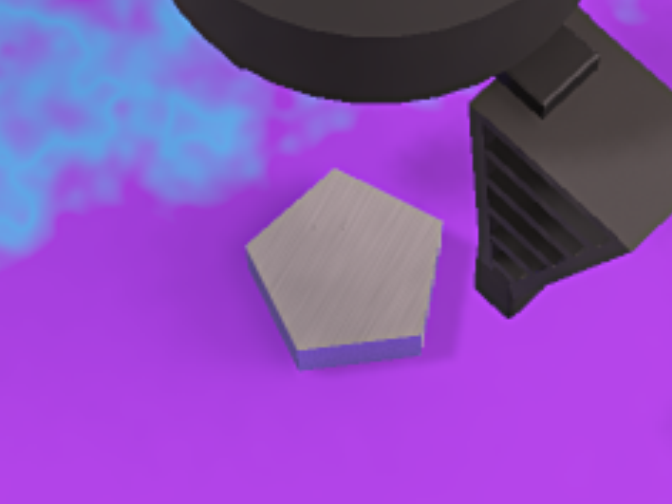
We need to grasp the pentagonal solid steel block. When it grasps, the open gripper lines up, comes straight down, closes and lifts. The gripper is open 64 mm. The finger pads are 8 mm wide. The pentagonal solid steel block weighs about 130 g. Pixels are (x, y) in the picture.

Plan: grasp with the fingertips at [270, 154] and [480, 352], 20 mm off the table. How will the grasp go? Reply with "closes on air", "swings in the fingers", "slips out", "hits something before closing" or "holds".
closes on air
